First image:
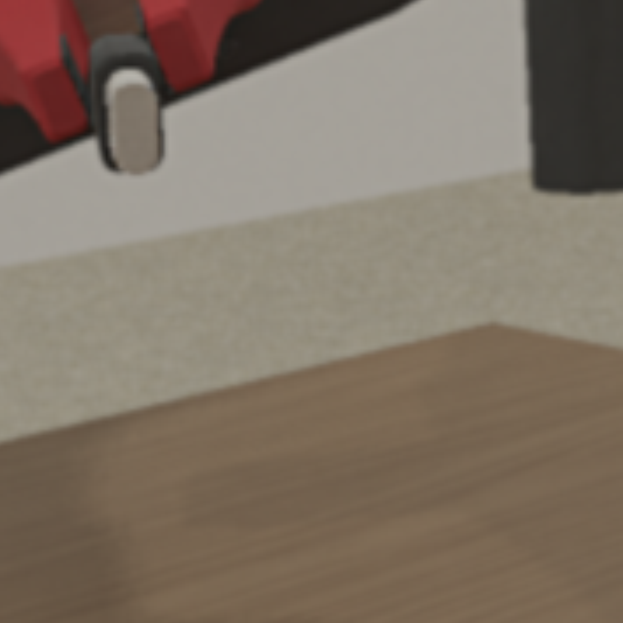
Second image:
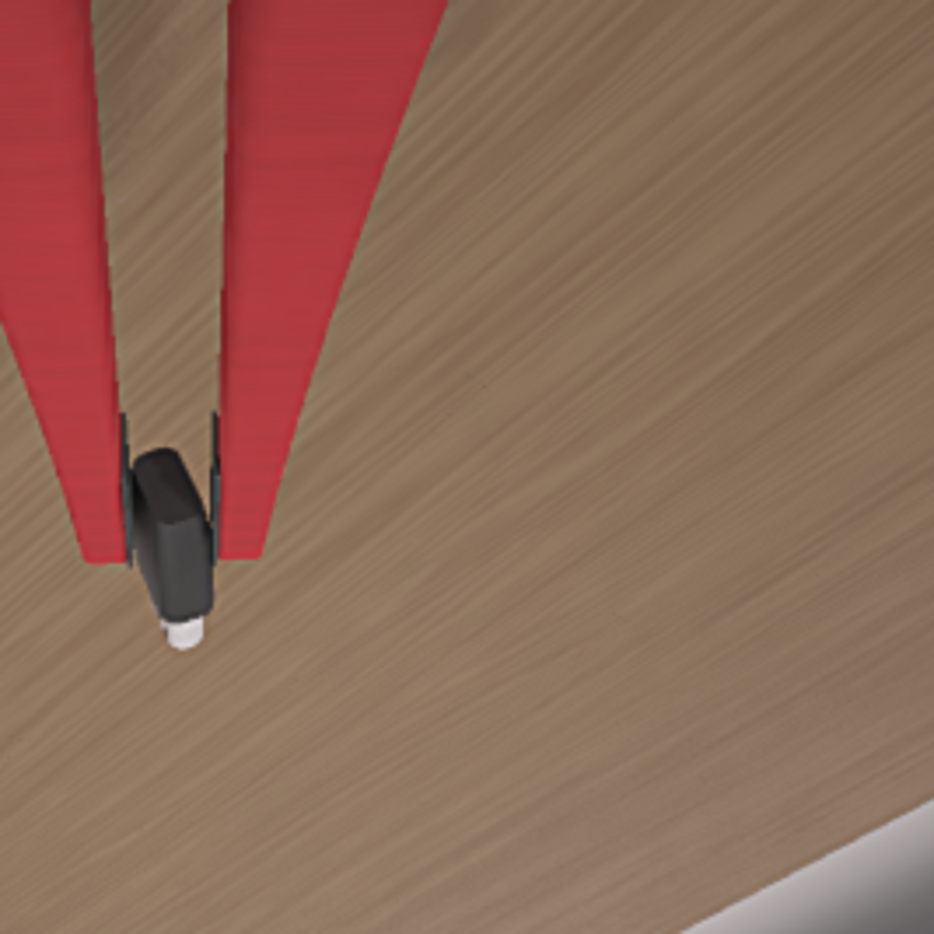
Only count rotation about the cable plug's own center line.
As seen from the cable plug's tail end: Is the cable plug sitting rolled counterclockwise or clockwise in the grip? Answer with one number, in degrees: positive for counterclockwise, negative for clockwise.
+19
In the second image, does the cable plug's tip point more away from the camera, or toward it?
Away
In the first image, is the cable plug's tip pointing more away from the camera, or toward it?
Toward
